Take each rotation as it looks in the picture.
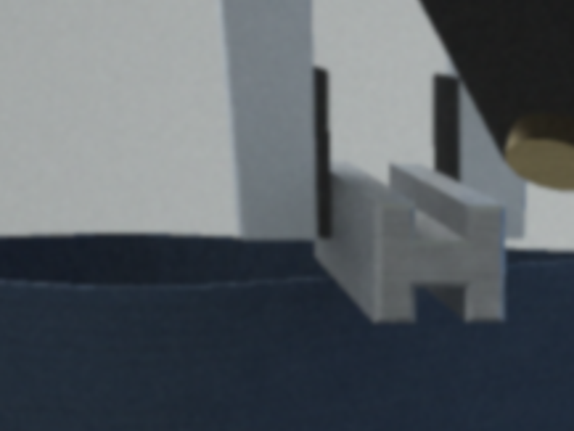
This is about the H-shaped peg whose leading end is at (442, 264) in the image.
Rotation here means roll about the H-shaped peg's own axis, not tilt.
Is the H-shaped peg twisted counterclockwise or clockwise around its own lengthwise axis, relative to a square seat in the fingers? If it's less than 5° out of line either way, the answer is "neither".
neither
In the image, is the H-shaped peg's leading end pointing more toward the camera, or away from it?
toward
